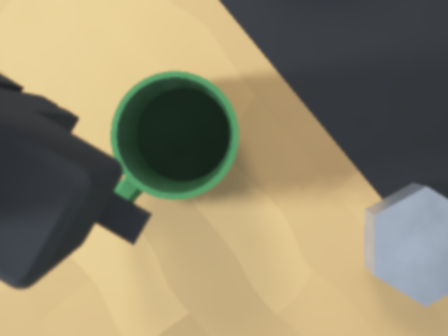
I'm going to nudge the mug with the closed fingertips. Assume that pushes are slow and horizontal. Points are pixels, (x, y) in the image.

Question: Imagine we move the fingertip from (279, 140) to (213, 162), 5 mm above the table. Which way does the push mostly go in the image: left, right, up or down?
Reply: left

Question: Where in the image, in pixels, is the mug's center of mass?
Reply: (173, 142)

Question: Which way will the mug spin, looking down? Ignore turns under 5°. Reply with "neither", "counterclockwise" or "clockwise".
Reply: clockwise
